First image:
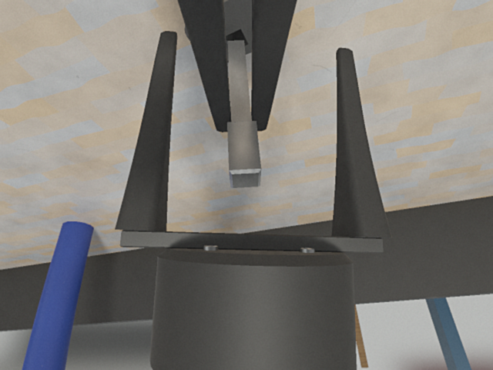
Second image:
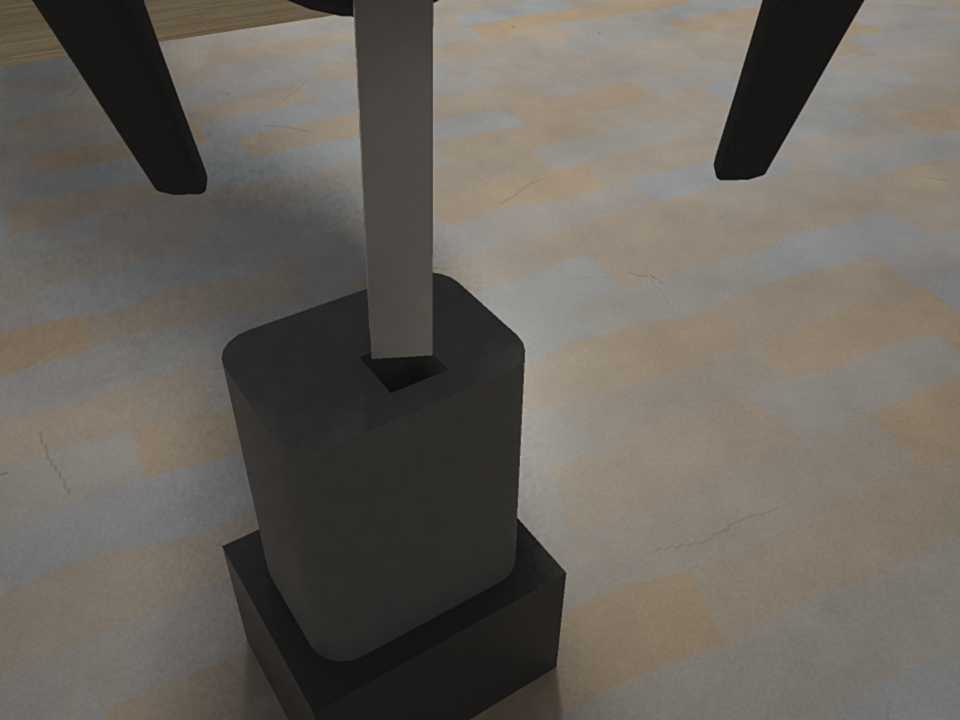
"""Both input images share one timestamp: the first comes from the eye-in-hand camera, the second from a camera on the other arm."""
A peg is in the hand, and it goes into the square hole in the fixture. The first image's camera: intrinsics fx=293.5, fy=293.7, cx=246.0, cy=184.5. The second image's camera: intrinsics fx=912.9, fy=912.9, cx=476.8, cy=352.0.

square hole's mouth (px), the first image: (236, 40)
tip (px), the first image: (236, 48)
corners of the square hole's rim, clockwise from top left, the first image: (224, 36), (240, 28), (248, 44), (232, 51)
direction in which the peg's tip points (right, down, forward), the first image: [-0.06, -0.85, 0.53]
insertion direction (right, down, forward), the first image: [-0.03, -0.86, 0.51]
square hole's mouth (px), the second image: (403, 363)
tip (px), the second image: (400, 339)
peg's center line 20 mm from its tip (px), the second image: (396, 212)
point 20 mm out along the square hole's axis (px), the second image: (396, 245)
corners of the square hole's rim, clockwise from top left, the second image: (359, 357), (415, 335), (448, 369), (390, 393)
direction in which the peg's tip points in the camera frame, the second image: [-0.03, 0.79, 0.61]
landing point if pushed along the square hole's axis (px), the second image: (401, 367)
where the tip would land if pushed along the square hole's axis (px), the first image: (236, 42)

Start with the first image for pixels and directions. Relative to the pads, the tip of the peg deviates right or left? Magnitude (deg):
left, 2 degrees

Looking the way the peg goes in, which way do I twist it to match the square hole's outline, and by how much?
Counterclockwise, 25°

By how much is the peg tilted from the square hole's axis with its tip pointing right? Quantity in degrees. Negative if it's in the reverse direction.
-2

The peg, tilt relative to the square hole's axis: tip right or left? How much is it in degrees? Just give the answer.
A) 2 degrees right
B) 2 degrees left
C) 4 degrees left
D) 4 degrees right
B

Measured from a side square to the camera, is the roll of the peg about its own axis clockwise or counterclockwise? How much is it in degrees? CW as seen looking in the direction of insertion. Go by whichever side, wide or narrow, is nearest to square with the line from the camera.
clockwise, 2 degrees

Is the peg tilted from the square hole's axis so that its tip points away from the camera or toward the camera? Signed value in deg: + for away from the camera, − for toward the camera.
1

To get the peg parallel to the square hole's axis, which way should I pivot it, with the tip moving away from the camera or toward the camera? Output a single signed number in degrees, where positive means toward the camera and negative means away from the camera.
1

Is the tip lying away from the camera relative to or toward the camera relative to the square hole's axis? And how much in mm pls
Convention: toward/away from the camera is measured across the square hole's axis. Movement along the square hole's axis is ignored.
away, 0.9 mm
